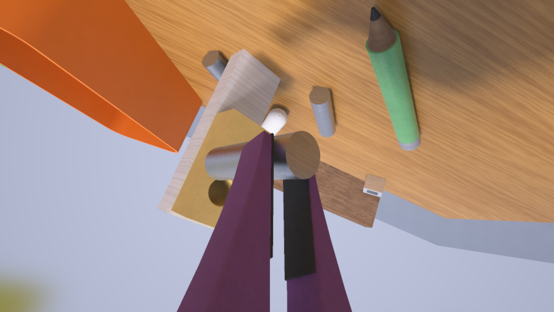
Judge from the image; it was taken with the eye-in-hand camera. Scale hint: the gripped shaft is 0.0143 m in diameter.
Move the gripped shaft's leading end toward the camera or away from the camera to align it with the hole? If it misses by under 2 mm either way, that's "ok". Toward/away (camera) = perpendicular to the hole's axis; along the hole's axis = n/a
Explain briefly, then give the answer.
Tip at (220, 163), hole at (222, 191)
Gap along the axis ≈ 25.2 mm
Pushed straight in, it lands at (197, 162)
Its miss has a component of 28.6 px toward the camera
Scale that way ≈ 1.8 px/mm
Offset = 28.6 / 1.8 = 15.9 mm
=> away
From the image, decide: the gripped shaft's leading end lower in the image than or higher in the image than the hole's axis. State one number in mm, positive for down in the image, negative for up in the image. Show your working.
Tip at (220, 163), hole at (222, 191)
Gap along the axis ≈ 25.2 mm
Pushed straight in, it lands at (197, 162)
Its miss has a component of 25.3 px up in the image
Scale that way ≈ 1.94 px/mm
Offset = 25.3 / 1.94 = 13.0 mm
=> -13.0
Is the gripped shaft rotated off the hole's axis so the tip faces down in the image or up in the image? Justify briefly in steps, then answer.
Tip at (220, 163)
50 mm back along its center line: (300, 155)
If it were straight, that would be at (295, 167)
The difference has a component of 13.0 px up in the image
At about 3.37 px/mm, that's 13.0 / 3.37 = 3.9 mm
Its rear end leans asin(3.9 / 50) = 4° that way, so its tip points down in the image
=> down
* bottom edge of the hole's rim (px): (219, 205)
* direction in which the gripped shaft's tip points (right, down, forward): [-0.64, 0.07, 0.77]
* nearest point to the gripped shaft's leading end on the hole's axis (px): (246, 197)
